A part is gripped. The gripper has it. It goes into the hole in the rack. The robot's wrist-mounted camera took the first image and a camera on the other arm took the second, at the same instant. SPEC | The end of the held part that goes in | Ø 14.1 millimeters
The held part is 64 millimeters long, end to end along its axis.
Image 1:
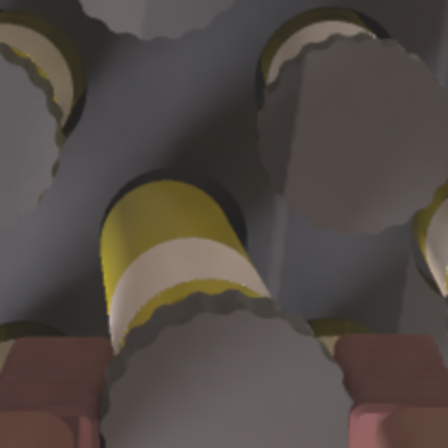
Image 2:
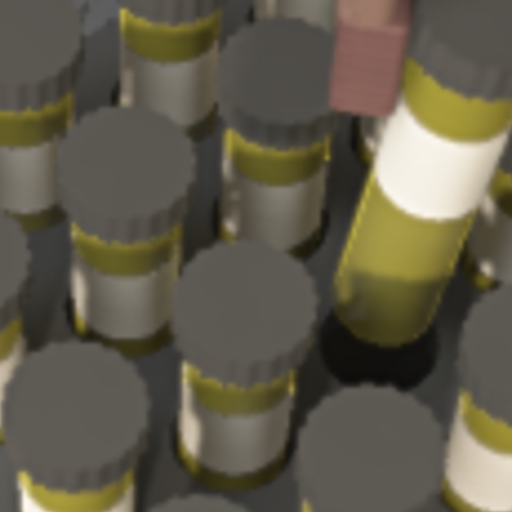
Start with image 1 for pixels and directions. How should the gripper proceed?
Swing the part's tail end 6 degrees left, pivoting on its tip. Shift the part 1.5 mm toward the bottom of the picture. Then guide it straight in.
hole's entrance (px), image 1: [173, 240]
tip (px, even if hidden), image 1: [165, 243]
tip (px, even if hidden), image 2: [381, 303]
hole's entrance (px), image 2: [379, 343]
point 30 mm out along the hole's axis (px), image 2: [401, 225]
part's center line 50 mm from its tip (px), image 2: [465, 81]
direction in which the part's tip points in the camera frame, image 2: [-0.14, 0.60, 0.79]
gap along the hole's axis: 7.9 mm
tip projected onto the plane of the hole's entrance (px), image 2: [375, 333]
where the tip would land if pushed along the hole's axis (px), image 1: [168, 227]
